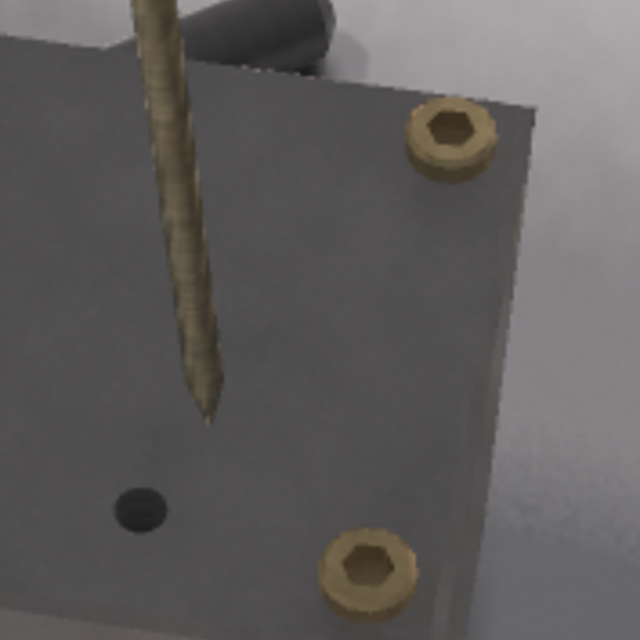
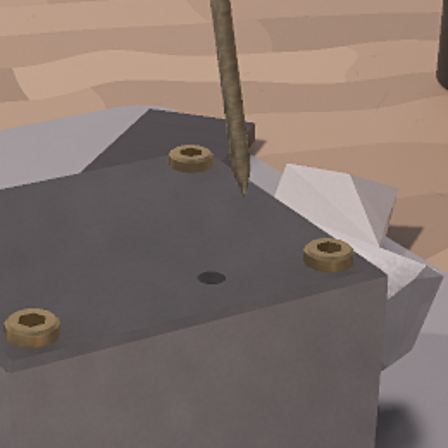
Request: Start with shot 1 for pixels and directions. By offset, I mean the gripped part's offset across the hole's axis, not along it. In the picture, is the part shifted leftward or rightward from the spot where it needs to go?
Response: It's shifted rightward.

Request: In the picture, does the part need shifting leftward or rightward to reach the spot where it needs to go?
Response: It needs shifting leftward.

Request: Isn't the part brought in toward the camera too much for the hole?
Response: Yes

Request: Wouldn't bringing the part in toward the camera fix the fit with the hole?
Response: No

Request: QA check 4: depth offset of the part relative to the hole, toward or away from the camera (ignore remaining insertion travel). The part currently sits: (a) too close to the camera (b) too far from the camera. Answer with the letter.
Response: a

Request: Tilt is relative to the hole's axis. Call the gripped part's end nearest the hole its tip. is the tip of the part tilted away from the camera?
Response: no

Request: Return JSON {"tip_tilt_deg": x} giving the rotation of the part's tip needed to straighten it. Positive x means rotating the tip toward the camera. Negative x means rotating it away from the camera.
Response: {"tip_tilt_deg": -9}

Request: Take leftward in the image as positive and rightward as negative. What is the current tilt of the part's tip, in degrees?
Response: -3°

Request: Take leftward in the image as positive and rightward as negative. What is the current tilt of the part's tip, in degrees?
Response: -3°

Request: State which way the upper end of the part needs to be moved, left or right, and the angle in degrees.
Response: Right, 3 degrees
